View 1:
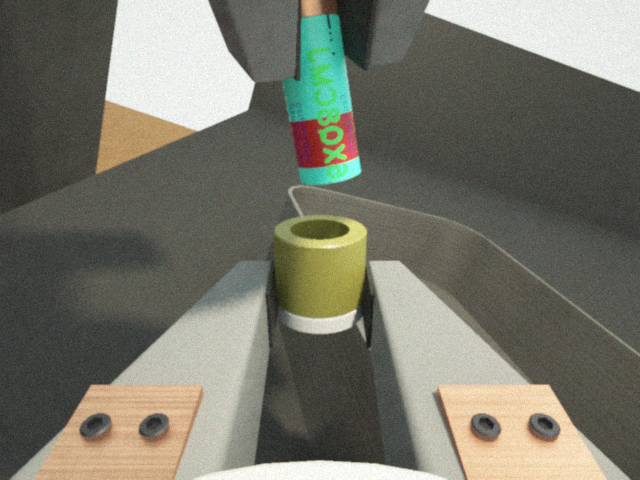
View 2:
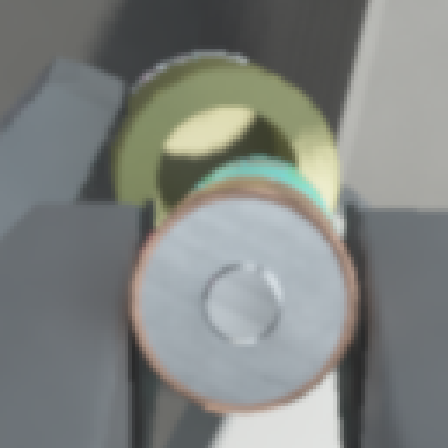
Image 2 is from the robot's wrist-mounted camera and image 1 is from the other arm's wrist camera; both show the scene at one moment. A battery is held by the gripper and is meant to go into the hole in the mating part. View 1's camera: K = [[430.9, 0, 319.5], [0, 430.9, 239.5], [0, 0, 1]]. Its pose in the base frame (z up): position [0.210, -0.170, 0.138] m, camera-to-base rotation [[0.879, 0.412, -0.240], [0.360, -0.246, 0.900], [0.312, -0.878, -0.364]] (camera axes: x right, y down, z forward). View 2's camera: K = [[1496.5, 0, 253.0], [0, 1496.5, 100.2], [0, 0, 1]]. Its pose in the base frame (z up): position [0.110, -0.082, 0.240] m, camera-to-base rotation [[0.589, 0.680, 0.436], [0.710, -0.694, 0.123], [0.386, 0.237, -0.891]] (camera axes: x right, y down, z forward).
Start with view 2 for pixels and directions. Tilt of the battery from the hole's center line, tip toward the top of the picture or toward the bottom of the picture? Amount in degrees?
Down, 5°
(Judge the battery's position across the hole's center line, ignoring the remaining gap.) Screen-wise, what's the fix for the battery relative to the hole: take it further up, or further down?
Take it further up on the screen.
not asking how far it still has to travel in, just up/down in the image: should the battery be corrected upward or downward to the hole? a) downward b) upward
b
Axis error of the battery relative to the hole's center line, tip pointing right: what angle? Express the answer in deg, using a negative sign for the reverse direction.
8
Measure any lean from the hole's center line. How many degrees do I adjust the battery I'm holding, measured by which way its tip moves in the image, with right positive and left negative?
-8°
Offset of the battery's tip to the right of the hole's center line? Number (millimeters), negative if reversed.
1.3
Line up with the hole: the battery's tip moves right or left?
Left
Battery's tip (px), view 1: (330,177)
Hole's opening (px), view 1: (319,229)
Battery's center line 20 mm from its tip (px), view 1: (316,89)
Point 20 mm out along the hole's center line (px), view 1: (319,149)
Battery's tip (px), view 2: (257,232)
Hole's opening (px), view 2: (228,179)
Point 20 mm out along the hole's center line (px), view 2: (251,210)
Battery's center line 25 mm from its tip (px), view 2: (252,259)
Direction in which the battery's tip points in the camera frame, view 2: [0.02, 0.00, 1.00]
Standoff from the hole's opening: 13.8 mm
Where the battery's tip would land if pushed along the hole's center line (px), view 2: (241,209)
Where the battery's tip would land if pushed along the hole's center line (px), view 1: (330,232)
